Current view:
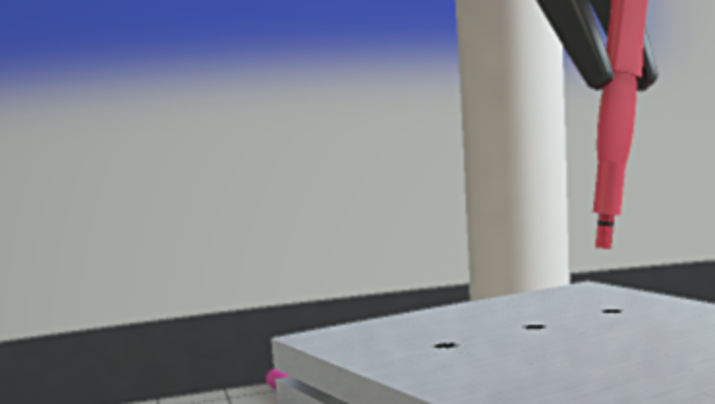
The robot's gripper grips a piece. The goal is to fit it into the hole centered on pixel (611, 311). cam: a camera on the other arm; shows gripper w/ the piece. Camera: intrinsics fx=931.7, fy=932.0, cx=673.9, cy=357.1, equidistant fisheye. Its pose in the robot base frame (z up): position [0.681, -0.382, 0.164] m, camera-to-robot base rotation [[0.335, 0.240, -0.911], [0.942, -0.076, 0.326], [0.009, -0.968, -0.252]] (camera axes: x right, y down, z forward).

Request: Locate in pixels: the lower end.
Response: [603, 248]
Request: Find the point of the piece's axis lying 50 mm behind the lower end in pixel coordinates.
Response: [626, 31]
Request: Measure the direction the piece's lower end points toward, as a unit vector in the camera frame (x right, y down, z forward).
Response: [-0.11, 0.98, 0.15]
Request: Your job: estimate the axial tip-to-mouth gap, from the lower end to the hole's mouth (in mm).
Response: 9 mm
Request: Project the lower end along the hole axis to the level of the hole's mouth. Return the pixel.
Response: [603, 286]
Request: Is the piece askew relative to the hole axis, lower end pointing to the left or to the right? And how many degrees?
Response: left, 6 degrees
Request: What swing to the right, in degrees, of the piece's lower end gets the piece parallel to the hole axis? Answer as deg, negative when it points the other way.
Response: 6
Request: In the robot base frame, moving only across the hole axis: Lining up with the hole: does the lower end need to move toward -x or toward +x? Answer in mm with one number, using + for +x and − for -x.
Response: 28
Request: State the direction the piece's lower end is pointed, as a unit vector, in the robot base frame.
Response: [0.07, -0.13, -0.99]
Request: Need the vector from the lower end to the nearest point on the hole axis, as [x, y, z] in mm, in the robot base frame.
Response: [27.6, -5.8, 0.0]
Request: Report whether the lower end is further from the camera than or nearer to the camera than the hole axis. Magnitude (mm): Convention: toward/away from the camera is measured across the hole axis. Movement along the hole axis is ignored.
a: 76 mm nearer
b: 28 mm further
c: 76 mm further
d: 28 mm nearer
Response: b
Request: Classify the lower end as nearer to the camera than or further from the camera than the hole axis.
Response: further
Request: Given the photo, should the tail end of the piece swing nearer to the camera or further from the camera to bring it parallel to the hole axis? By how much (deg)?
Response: nearer, 6 degrees
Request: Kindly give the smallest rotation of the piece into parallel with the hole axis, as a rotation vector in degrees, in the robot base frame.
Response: [7, 4, 0]
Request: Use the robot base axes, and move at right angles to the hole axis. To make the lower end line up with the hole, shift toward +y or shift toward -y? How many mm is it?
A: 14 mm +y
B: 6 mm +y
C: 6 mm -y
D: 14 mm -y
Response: C
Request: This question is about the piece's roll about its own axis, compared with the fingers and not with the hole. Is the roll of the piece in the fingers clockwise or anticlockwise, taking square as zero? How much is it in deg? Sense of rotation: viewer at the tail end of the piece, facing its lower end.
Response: Unclear from this view: probably between 29 degrees clockwise and 27 degrees anticlockwise. I'd look again from closer, or from another side.
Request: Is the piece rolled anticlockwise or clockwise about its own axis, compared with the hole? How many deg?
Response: Hard to tell from this view: probably between 8 degrees clockwise and 48 degrees anticlockwise. I'd look again from closer, or from another side.
